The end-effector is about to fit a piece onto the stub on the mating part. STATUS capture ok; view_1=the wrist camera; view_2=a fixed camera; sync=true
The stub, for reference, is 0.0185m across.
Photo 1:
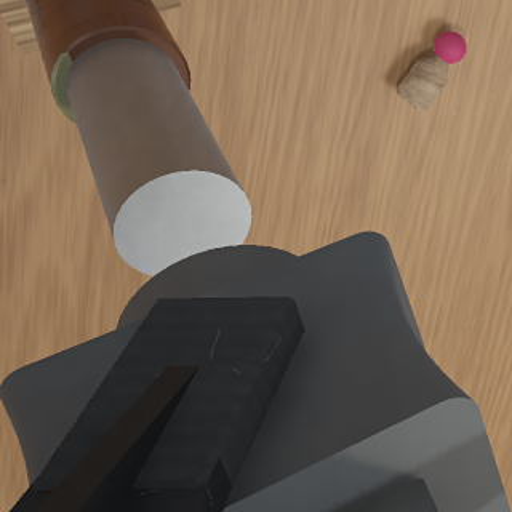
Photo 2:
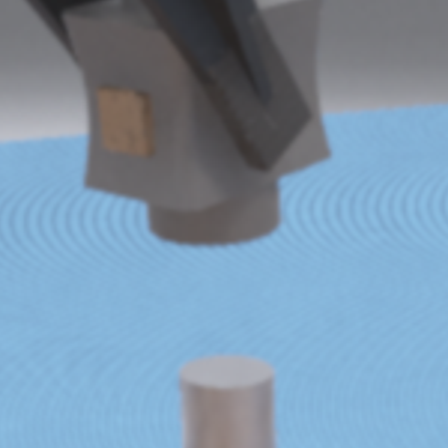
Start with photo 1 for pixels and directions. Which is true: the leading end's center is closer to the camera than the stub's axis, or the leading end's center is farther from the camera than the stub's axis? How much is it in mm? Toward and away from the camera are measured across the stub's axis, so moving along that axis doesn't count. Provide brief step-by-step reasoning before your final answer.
Photo 1: leading end at [228, 325], stub at [185, 225]
Photo 2: leading end at [215, 224], stub at [226, 371]
Let g be the gap along the axis, d the offset away from photo 1's camera, and s the offset to the right in photo 1
s ≈ 0.0 mm
In photo 1 it looks 13.8 mm out along the axis: 0.54 g + 0.84 d = 13.8
In photo 2 it looks 26.9 mm out along the axis: 0.94 g - 0.24 d + 0.24 s = 26.9
Solving: g = 28.2 mm, d = -1.7 mm
=> Closer, 1.7 mm
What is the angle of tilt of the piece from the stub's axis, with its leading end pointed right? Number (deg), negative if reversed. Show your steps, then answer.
Leading end at [228, 325]
30 mm back along its center line: [279, 502]
If it were straight, that would be at [299, 490]
The difference has a component of 23.7 px left
At about 10.93 px/mm, that's 23.7 / 10.93 = 2.2 mm
Its rear end leans asin(2.2 / 30) = 4° that way, so its leading end points right
=> 4
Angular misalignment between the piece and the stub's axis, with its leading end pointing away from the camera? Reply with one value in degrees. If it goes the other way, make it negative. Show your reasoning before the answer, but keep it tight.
If it were straight, the piece would be seen about 39° from end-on
It's seen about 40° from end-on
Its rear end leans 40 - 39 = 1° farther from the camera, so its leading end points closer to the camera
=> -1
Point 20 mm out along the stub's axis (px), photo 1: [217, 300]
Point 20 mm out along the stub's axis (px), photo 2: [223, 269]
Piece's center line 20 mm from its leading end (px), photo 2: [206, 115]
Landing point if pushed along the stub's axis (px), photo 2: [220, 369]
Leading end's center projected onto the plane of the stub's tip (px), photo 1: [181, 216]
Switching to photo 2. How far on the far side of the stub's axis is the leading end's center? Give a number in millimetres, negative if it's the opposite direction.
1.3
